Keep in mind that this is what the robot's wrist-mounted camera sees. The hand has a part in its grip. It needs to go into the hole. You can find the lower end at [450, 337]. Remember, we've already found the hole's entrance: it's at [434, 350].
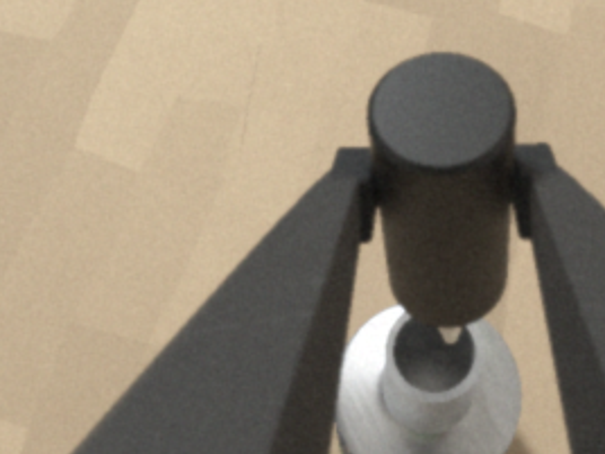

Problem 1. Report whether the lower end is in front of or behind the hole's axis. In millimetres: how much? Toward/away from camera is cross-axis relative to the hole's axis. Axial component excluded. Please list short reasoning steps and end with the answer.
Lower end at [450, 337], hole at [434, 350]
Gap along the axis ≈ 15.7 mm
Pushed straight in, it lands at [446, 360]
Its miss has a component of 7.6 px toward the viewer
Scale that way ≈ 4.83 px/mm
Offset = 7.6 / 4.83 = 1.6 mm
Answer: 1.6 mm in front
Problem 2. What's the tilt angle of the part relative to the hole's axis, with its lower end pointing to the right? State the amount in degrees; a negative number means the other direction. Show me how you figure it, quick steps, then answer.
Lower end at [450, 337]
50 mm back along its center line: [445, 210]
If it were straight, that would be at [469, 240]
The difference has a component of 28.6 px to the left
At about 6.39 px/mm, that's 28.6 / 6.39 = 4.5 mm
Its tail end leans asin(4.5 / 50) = 5° that way, so its lower end points to the right
Answer: 5
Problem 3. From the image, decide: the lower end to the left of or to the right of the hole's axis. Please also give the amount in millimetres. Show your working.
Lower end at [450, 337], hole at [434, 350]
Gap along the axis ≈ 15.7 mm
Pushed straight in, it lands at [446, 360]
Its miss has a component of 13.7 px to the right
Scale that way ≈ 4.82 px/mm
Offset = 13.7 / 4.82 = 2.8 mm
Answer: 2.8 mm right
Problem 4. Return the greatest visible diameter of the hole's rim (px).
83
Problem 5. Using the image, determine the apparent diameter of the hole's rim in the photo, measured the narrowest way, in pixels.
82
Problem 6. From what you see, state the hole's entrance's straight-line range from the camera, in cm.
23.1 cm
